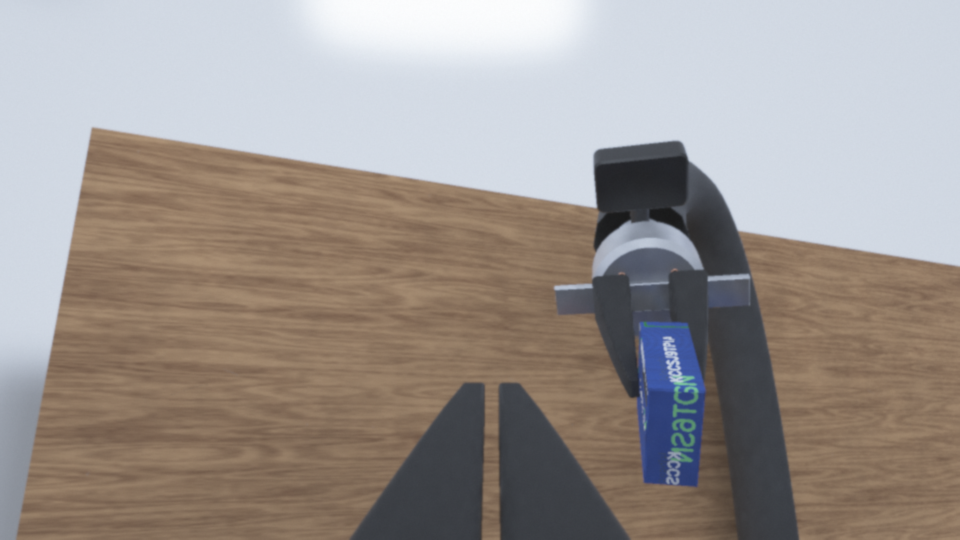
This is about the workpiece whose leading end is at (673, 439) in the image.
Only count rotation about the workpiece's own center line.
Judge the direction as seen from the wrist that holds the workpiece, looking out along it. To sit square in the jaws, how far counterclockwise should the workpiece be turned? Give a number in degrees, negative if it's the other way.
-4.7
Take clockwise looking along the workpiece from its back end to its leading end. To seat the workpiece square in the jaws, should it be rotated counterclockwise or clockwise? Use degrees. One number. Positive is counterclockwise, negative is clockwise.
-4.7
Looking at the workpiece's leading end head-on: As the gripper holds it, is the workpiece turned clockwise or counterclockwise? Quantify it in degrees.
4.7 degrees clockwise
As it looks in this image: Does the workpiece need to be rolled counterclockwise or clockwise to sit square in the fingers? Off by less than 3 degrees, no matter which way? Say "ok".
counterclockwise
